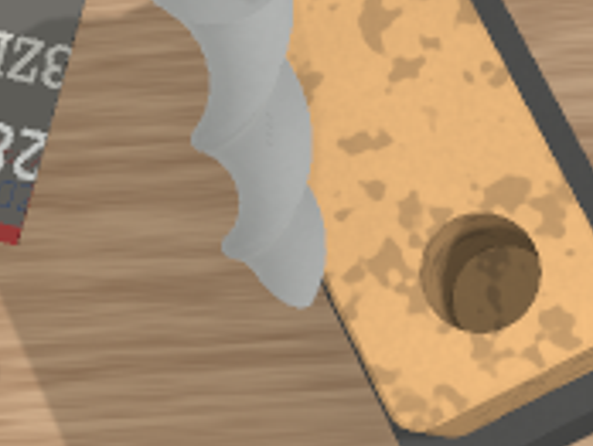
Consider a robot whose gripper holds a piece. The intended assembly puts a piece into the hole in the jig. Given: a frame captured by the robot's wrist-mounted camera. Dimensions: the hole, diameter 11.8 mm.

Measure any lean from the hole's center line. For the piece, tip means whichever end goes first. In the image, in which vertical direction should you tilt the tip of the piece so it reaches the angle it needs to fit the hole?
Up
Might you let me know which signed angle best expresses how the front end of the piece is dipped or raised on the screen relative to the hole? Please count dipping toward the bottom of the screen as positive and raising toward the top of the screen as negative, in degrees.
+13°
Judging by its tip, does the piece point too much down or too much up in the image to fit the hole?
down
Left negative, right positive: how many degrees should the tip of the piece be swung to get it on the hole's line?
8°
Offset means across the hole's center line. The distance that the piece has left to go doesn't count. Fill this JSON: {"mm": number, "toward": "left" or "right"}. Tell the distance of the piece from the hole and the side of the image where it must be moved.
{"mm": 18.7, "toward": "right"}
